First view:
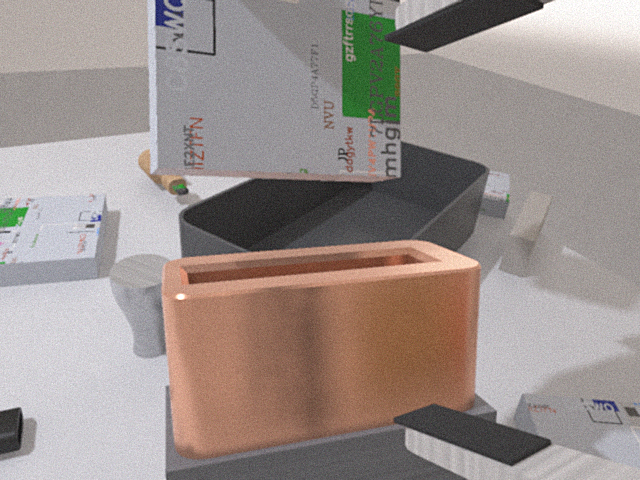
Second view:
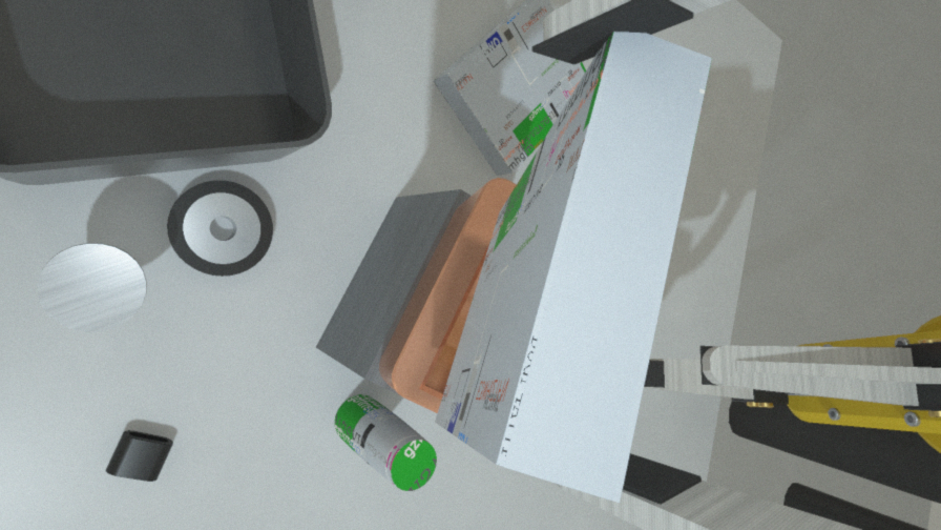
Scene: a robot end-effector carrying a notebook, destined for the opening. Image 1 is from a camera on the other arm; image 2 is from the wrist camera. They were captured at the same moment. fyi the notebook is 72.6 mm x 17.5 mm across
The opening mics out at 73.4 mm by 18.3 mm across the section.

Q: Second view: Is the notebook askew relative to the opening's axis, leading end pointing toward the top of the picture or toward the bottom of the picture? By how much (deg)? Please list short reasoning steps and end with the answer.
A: Leading end at [493, 320]
50 mm back along its center line: [534, 292]
If it were straight, that would be at [560, 319]
The difference has a component of 28.1 px toward the top of the picture
At about 4.24 px/mm, that's 28.1 / 4.24 = 6.6 mm
Its tail end leans asin(6.6 / 50) = 8° that way, so its leading end points toward the bottom of the picture
Answer: down, 8°

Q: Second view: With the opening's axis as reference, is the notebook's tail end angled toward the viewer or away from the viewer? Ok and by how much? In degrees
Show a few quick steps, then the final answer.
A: Leading end at [493, 320]
50 mm back along its center line: [534, 292]
If it were straight, that would be at [560, 319]
The difference has a component of 22.5 px toward the viewer
At about 3.89 px/mm, that's 22.5 / 3.89 = 5.8 mm
Its tail end leans asin(5.8 / 50) = 7° that way, so its leading end points away from the viewer
Answer: toward, 7°

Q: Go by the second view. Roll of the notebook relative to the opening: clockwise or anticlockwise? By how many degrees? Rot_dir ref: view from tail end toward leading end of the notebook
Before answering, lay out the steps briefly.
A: Across its leading end, its midline runs from [468, 311] to [518, 328]
Matched to the opening, that would run from [470, 308] to [517, 331]
So it's rolled about 8° anticlockwise
Answer: anticlockwise, 8°

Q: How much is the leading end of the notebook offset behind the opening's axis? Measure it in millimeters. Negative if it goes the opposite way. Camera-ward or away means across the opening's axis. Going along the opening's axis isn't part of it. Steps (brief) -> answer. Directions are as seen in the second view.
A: The second view: leading end at [493, 320], opening at [489, 307]
The first view: leading end at [281, 175], opening at [311, 263]
Let g be the gap along the axis, d the offset away from the second view's camera, and s the offset downward in the second view
s ≈ 4.5 mm
In the second view it looks 0.9 mm out along the axis: 0.31 g + 0.95 d - 0.03 s = 0.9
In the first view it looks 26.3 mm out along the axis: 0.97 g - 0.17 d - 0.17 s = 26.3
Solving: g = 26.6 mm, d = -7.6 mm
Answer: -7.6

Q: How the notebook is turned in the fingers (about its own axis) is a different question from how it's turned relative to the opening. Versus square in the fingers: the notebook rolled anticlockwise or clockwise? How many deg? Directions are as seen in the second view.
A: clockwise, 21°
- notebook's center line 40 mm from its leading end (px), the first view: [279, 40]
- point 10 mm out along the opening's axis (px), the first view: [310, 231]
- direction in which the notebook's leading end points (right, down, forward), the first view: [0.01, 1.00, 0.03]
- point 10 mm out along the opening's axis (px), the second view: [498, 306]
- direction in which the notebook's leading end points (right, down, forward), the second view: [-0.14, 0.23, 0.96]
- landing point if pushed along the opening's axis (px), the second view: [471, 320]
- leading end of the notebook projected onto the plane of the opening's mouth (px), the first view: [283, 262]
